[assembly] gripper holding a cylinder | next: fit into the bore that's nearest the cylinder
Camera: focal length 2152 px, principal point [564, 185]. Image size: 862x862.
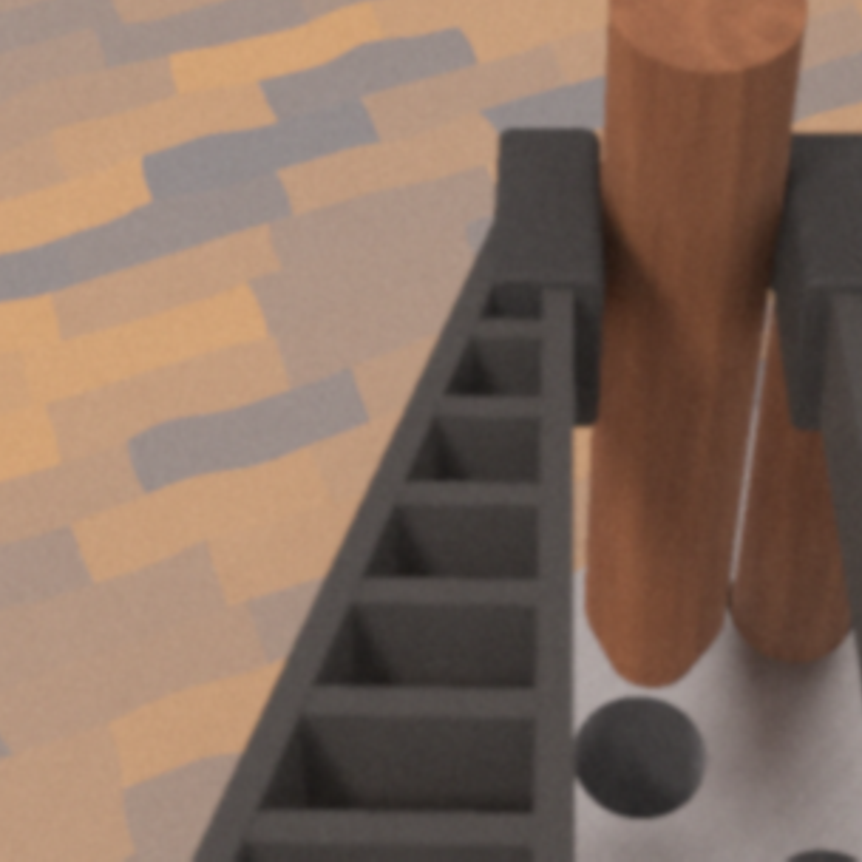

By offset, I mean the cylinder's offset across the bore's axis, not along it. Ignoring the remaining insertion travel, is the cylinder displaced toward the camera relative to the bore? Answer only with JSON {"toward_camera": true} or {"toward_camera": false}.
{"toward_camera": true}

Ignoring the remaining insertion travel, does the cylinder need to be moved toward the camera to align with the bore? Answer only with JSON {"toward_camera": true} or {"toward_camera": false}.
{"toward_camera": false}

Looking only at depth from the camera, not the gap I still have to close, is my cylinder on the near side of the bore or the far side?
It's on the near side.
